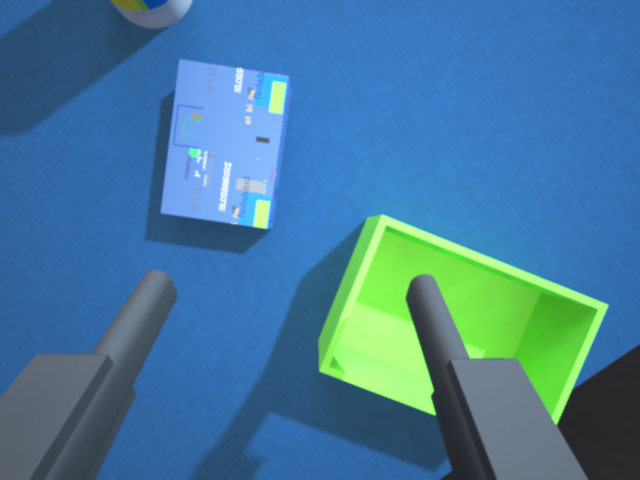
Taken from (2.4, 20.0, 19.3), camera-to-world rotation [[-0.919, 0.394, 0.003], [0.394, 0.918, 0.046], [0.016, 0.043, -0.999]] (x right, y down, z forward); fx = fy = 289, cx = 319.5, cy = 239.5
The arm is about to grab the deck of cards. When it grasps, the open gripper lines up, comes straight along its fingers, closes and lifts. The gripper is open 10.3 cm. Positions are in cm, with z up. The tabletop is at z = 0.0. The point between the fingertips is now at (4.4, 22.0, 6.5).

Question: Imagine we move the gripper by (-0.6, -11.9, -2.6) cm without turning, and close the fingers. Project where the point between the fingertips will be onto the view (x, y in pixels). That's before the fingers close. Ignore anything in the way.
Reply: (215, 62)

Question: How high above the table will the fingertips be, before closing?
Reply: 3.9 cm

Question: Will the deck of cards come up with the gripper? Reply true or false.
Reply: false
